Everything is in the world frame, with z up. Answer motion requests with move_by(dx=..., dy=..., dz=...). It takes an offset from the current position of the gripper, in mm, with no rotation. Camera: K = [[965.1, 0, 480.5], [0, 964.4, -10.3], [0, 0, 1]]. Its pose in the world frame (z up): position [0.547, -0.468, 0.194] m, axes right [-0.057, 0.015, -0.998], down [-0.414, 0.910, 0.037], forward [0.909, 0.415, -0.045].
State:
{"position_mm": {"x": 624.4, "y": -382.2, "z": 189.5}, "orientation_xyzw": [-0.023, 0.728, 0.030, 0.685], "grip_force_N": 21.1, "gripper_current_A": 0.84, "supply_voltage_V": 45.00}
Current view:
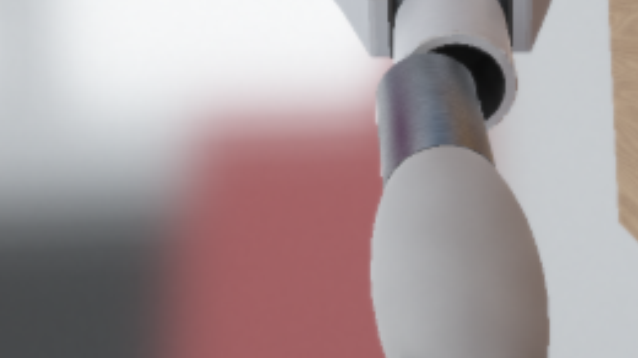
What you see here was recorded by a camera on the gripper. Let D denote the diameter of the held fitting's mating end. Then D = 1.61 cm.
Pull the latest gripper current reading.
0.84 A

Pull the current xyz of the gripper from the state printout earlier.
{"x": 624.4, "y": -382.2, "z": 189.5}

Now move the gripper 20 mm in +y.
move_by(dx=0.0, dy=20.0, dz=0.0)
